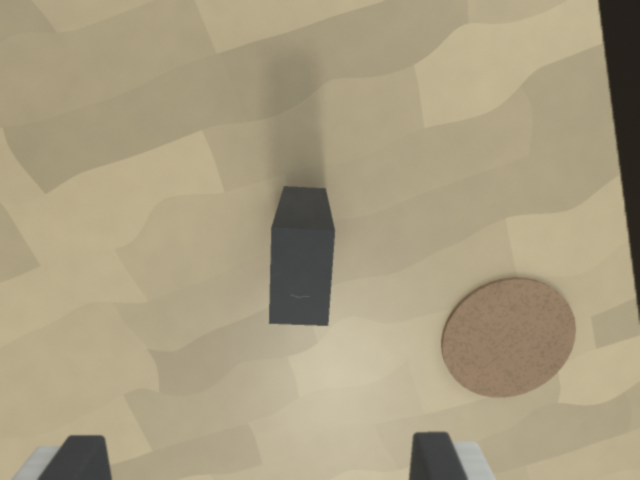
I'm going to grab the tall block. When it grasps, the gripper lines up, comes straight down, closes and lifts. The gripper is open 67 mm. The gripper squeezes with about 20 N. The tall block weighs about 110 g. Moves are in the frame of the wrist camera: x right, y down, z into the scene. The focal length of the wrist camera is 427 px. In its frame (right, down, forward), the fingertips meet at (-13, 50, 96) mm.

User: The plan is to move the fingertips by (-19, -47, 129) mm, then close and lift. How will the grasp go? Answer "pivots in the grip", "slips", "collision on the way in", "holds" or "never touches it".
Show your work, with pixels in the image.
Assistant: Open fingertips: (195, 246) and (322, 247)
Their height above the table: 55 mm
Way in: a finger hits the tall block at (330, 294).
Answer: collision on the way in

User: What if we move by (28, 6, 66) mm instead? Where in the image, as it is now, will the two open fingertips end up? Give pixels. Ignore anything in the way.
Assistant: (271, 389) and (446, 388)

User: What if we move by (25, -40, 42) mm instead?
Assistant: (252, 272) and (458, 272)

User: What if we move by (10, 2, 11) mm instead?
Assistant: (173, 449) and (441, 446)

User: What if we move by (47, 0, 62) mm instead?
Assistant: (322, 376) and (502, 375)

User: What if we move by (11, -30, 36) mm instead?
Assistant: (203, 305) and (419, 305)

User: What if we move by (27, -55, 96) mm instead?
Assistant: (277, 228) and (425, 228)
